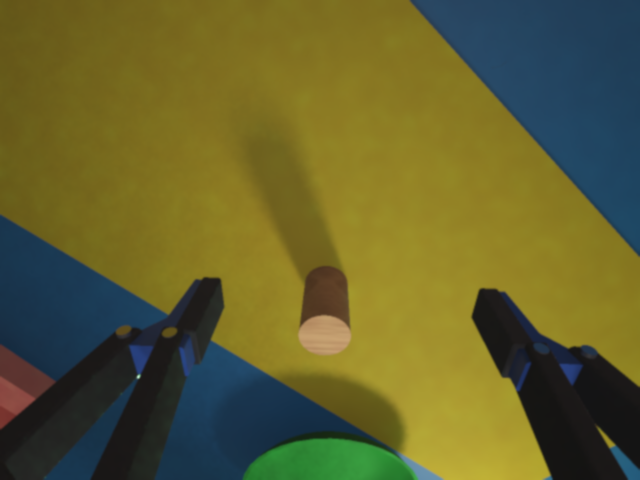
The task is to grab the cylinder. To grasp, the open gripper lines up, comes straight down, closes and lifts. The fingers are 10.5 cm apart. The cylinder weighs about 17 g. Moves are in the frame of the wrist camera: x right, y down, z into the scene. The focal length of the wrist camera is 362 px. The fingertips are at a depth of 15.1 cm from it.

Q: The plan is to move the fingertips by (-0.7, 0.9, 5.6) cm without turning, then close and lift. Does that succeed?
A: Yes.

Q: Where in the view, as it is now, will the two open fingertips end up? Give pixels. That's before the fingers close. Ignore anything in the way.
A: (236, 294) and (420, 302)

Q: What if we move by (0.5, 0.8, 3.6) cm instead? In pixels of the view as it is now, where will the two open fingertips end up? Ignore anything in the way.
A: (250, 297) and (453, 306)

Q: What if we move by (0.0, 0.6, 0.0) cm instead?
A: (223, 307) and (474, 318)

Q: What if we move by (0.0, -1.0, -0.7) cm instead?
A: (218, 270) and (482, 281)

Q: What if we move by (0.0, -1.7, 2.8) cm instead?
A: (238, 250) and (450, 258)
